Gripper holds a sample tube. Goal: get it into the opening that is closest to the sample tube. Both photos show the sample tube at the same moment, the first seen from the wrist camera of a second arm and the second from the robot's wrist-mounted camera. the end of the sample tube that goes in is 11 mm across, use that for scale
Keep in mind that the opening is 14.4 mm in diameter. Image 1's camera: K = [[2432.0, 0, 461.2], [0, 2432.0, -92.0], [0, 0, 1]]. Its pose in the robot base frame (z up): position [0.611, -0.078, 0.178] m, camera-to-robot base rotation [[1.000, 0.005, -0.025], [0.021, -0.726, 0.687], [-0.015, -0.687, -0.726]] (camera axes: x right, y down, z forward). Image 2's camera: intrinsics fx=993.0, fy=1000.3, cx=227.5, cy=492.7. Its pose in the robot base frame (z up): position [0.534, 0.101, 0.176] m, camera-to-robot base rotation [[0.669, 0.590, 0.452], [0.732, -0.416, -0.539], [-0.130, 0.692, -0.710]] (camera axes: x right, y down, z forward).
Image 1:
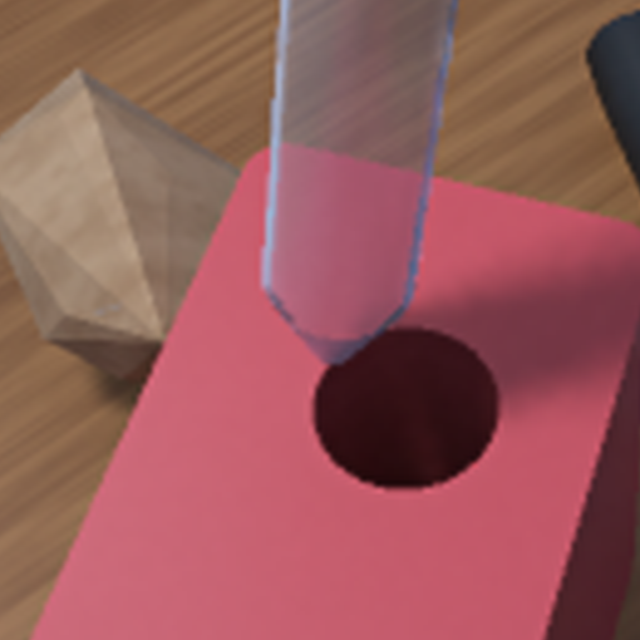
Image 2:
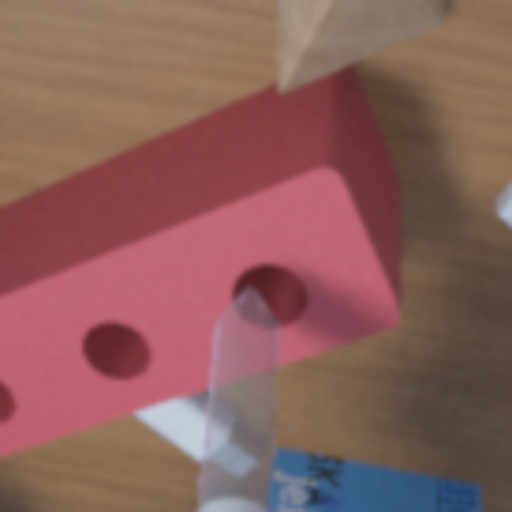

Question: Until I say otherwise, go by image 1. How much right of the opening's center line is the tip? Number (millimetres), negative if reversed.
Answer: -5
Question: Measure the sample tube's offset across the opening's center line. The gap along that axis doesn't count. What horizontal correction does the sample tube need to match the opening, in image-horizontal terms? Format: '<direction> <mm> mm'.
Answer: right 5 mm
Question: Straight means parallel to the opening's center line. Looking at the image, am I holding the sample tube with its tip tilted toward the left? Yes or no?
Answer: Yes
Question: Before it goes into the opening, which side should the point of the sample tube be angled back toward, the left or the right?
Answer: It should be angled back toward the right.
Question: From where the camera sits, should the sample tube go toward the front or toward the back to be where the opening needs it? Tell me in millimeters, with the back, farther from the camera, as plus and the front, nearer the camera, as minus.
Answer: -1 mm
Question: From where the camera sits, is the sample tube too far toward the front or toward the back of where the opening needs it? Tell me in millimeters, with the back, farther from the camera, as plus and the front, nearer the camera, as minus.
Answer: +1 mm
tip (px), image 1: (331, 349)
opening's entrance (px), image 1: (406, 406)
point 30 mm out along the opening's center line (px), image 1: (391, 166)
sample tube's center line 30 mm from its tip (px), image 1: (358, 99)
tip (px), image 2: (249, 294)
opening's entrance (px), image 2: (269, 297)
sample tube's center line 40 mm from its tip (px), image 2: (238, 458)
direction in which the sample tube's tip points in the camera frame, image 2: [0.06, -0.76, 0.65]
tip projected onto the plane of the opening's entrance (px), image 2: (253, 275)
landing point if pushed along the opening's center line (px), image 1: (336, 396)
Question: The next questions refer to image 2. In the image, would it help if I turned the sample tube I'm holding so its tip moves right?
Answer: Yes
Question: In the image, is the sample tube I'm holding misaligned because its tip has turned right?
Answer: No
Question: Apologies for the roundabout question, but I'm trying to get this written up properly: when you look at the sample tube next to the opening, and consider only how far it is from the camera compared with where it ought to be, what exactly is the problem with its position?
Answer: It's too close to the camera
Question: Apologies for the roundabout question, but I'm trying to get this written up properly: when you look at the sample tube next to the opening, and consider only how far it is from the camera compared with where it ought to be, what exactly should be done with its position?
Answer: Move it farther from the camera
